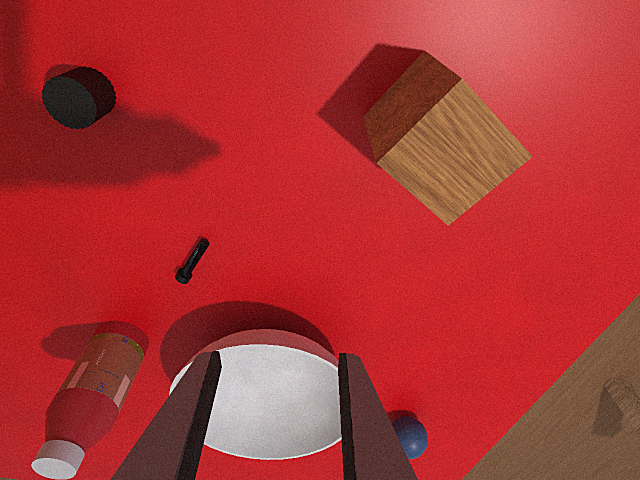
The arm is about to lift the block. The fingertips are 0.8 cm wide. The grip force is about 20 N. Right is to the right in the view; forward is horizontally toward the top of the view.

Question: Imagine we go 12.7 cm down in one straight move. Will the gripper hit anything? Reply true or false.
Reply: false
